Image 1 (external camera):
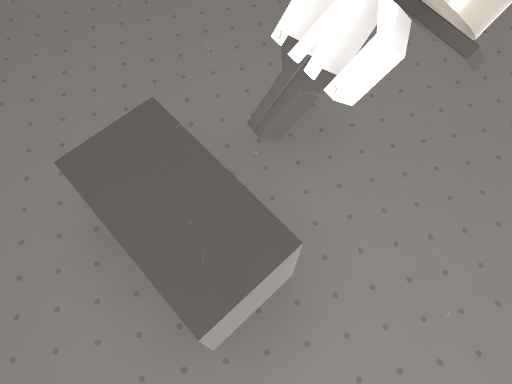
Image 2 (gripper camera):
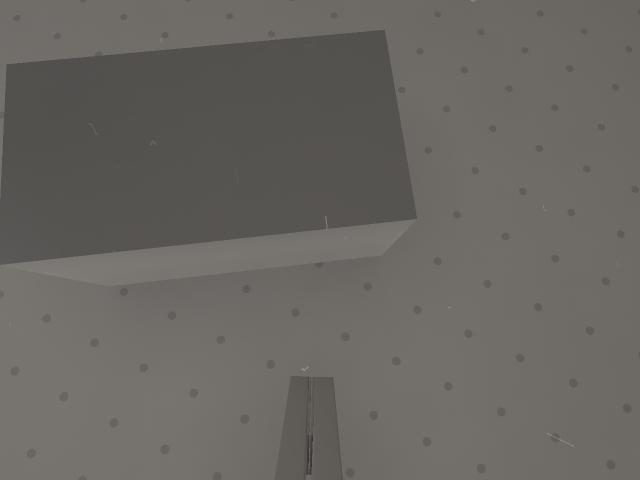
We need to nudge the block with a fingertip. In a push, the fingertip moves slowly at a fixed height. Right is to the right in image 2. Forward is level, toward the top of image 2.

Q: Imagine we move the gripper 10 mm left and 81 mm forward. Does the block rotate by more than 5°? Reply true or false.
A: true

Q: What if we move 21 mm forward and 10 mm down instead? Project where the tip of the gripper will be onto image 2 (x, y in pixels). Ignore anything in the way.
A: [311, 327]

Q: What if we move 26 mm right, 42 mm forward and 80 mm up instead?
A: [512, 160]
